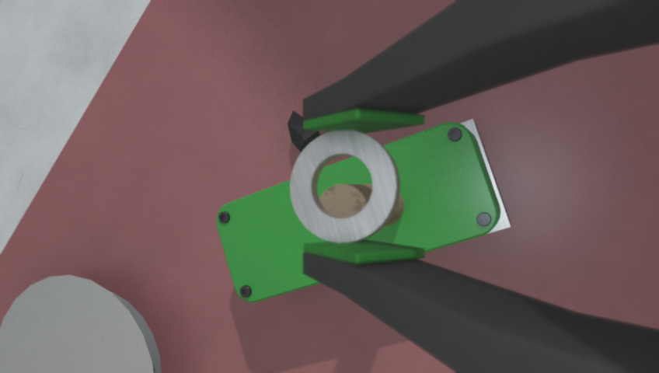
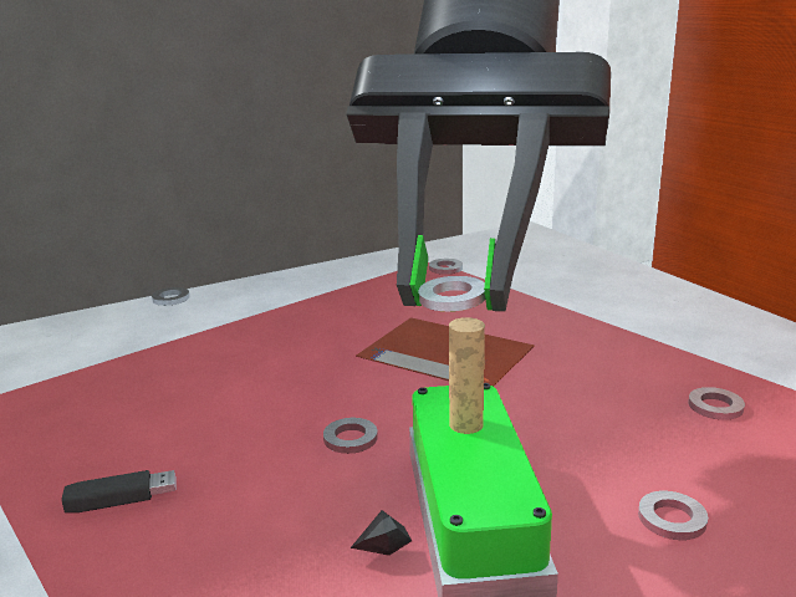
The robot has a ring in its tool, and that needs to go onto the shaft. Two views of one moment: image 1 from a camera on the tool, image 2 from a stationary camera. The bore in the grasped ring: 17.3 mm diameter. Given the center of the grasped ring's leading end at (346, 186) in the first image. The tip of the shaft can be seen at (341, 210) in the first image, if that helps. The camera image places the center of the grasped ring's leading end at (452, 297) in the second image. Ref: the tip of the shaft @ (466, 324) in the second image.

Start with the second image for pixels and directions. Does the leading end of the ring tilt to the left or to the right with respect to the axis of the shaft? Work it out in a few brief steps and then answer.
Leading end at (452, 297)
10 mm back along its center line: (451, 276)
If it were straight, that would be at (452, 276)
The difference has a component of 1.5 px to the left
At about 2.3 px/mm, that's 1.5 / 2.3 = 0.7 mm
Its rear end leans asin(0.7 / 10) = 4° that way, so its leading end points to the right
Answer: right
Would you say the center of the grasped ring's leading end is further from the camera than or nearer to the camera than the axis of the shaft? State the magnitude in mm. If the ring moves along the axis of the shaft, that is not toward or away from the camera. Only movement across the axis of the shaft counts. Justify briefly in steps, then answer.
The second image: leading end at (452, 297), shaft at (466, 324)
The first image: leading end at (346, 186), shaft at (341, 210)
Let g be the gap along the axis, d the offset away from the second image's camera, and s the offset to the right in the second image
s ≈ -6.1 mm
In the second image it looks 11.8 mm out along the axis: 0.91 g + 0.41 d = 11.8
In the first image it looks -2.2 mm out along the axis: 0.32 g - 0.95 d - 0.01 s = -2.2
Solving: g = 10.3 mm, d = 5.9 mm
Answer: further, 5.9 mm
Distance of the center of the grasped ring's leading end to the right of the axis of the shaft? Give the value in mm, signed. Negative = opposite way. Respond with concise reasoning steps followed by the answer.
Leading end at (452, 297), shaft at (466, 324)
Gap along the axis ≈ 10.4 mm
Pushed straight on, it lands at (452, 319)
Its miss has a component of 13.9 px to the left
Scale that way ≈ 2.27 px/mm
Offset = 13.9 / 2.27 = 6.1 mm
Answer: -6.1
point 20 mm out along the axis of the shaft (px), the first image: (317, 213)
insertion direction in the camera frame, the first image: [0.34, 0.00, 0.94]
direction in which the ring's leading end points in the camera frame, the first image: [0.36, 0.06, 0.93]
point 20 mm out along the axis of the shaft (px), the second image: (467, 282)
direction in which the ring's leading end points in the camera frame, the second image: [0.10, 0.92, 0.39]
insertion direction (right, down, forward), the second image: [0.03, 0.93, 0.38]
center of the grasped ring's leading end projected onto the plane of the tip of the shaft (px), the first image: (357, 186)
